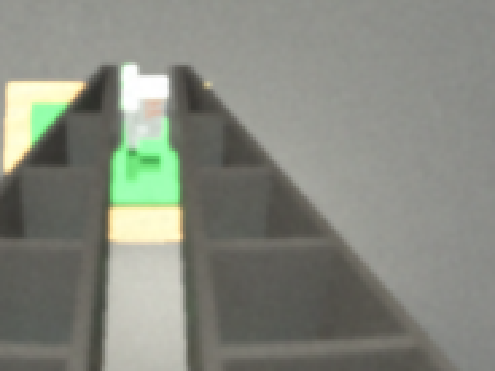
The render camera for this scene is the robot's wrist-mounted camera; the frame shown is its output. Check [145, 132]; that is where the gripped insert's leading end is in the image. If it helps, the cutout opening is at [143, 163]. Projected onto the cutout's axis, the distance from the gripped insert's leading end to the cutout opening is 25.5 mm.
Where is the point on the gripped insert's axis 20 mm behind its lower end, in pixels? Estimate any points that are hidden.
[145, 115]

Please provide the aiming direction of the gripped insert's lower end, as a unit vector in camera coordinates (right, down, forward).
[0.00, 0.31, 0.95]

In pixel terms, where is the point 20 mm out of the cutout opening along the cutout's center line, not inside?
[141, 151]

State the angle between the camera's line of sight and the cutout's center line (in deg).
9

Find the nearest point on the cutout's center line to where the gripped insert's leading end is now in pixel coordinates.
[141, 148]

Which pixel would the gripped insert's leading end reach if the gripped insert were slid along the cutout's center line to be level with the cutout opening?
[146, 150]

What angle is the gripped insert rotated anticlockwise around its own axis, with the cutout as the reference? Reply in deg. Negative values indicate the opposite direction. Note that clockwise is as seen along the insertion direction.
0

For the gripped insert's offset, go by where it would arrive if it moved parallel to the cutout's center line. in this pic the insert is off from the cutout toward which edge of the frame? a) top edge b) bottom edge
a

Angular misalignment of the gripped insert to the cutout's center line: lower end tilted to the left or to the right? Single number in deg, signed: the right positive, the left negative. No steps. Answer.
-1
